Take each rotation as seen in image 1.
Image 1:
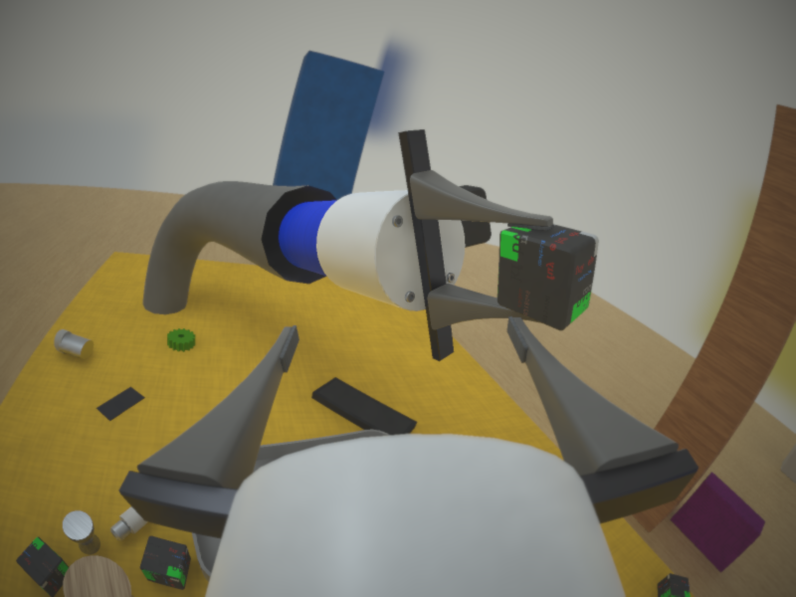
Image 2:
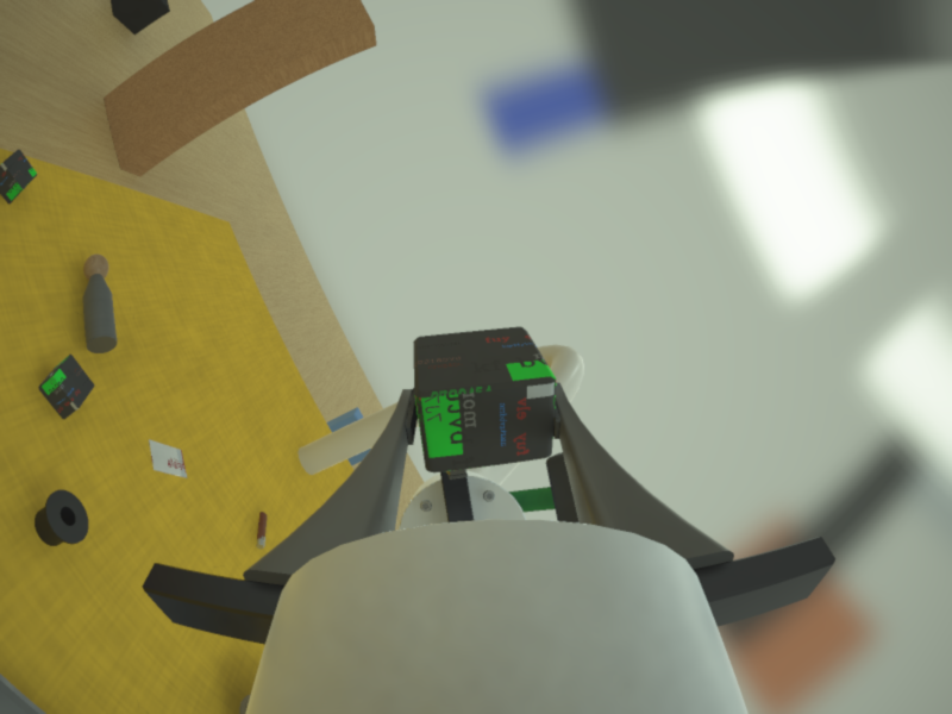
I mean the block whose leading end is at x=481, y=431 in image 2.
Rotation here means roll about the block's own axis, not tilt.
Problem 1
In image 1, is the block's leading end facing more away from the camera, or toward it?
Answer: toward
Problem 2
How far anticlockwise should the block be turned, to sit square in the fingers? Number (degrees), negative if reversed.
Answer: 7
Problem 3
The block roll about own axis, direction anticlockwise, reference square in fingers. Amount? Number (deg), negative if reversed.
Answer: -7
